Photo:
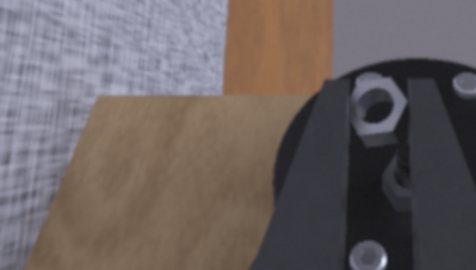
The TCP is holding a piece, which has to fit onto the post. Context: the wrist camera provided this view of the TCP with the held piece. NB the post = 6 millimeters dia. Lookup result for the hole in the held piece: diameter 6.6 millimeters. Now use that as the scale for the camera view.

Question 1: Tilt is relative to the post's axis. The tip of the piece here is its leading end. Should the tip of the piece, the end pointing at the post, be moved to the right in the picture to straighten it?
No

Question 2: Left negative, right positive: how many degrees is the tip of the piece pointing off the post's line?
13°

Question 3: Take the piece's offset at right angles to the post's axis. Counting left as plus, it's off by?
5 mm

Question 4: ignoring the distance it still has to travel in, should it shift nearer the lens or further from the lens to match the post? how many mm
further from the lens, 7 mm

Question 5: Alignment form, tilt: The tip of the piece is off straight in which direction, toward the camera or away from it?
The tip is off straight by 16° away from the camera.

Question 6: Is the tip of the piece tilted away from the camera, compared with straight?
Yes
